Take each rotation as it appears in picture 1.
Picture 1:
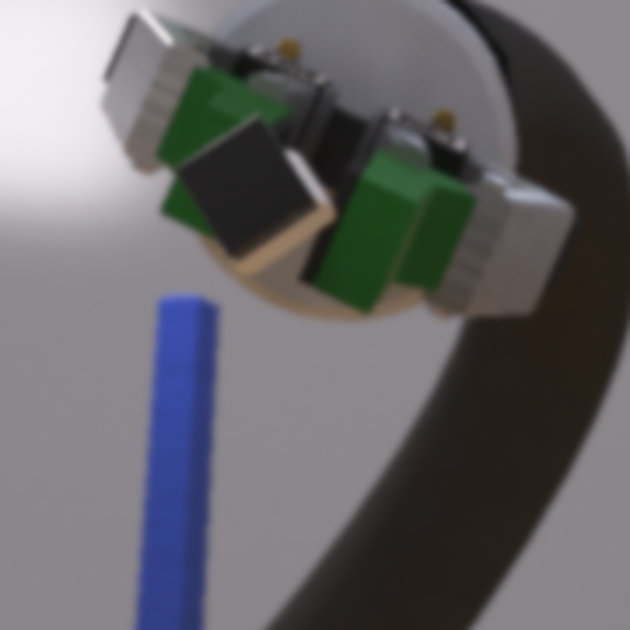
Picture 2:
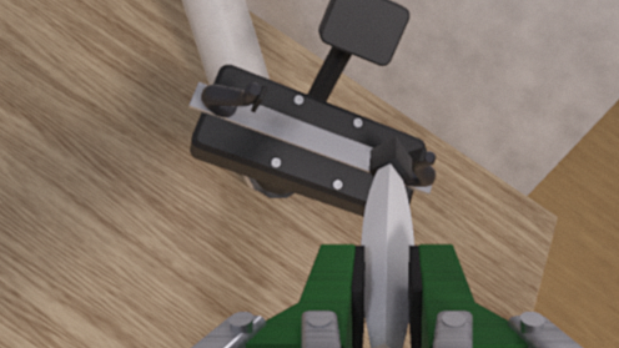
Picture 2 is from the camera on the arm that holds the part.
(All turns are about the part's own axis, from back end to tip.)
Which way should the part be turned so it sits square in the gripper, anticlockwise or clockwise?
anticlockwise
